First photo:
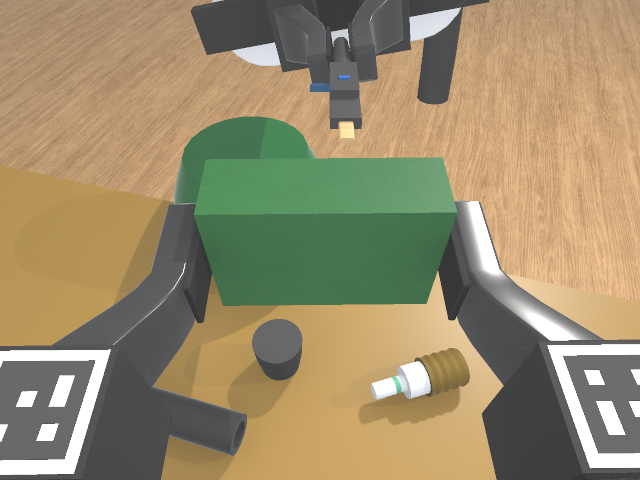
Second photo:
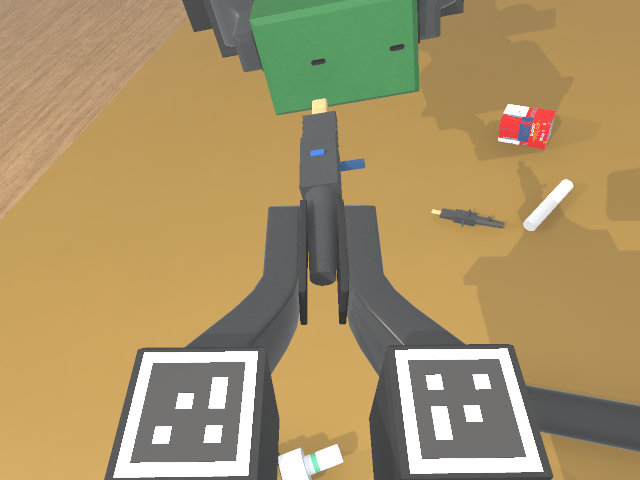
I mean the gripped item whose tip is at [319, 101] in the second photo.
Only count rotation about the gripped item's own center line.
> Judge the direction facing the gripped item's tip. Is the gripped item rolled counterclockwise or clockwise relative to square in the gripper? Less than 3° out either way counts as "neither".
clockwise
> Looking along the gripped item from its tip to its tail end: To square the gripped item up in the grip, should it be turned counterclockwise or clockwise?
counterclockwise
